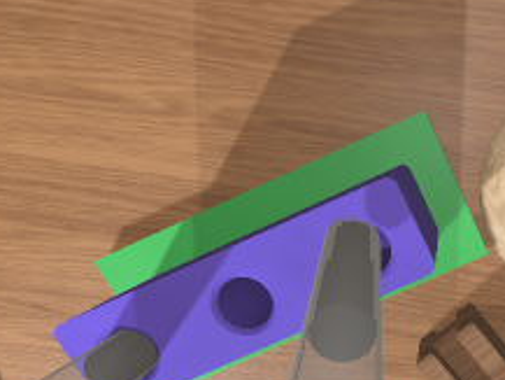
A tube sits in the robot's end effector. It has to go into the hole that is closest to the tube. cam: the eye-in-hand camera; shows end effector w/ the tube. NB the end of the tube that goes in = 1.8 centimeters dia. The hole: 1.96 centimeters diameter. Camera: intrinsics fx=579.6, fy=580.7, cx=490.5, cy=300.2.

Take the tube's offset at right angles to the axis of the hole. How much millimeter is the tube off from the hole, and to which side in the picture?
2 mm to the left

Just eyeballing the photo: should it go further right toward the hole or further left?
It should go further right.

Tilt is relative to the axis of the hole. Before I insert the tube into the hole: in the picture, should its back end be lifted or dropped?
Lifted

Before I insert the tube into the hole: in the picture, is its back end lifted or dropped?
Dropped

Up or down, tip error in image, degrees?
Up 8°

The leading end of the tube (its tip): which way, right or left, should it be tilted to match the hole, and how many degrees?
Right, 6°

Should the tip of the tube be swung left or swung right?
It should be swung right.

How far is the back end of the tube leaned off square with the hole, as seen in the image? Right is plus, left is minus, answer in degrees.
6°

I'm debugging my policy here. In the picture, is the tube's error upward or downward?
Upward

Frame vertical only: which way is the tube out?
Toward the top
